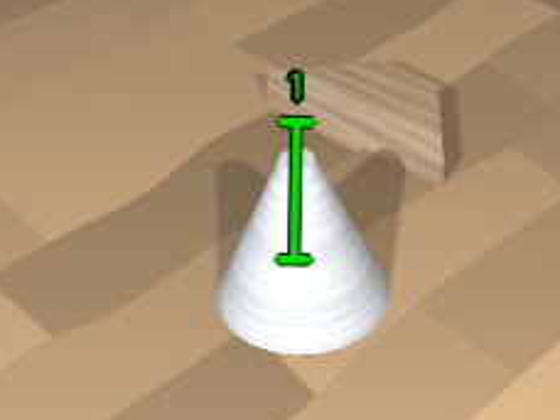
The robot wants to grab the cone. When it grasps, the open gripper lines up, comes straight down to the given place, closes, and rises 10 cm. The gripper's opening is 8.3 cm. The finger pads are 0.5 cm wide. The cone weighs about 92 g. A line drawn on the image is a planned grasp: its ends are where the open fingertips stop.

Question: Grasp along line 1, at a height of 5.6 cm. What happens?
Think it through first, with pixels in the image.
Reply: Open fingertips: (296, 122) and (294, 259)
Way in: clear.
The fingers overlap it by 1.1 cm from their tips.
Width at the pads: 2.1 cm
Once gripped, the pads press on it about 20° from head-on.
Weight: about 92 g
Center of mass: (301, 255), 0.1 cm horizontally from the middle of where it's gripped
The pads can hold that.
Answer: It's held firmly, and lifts cleanly.
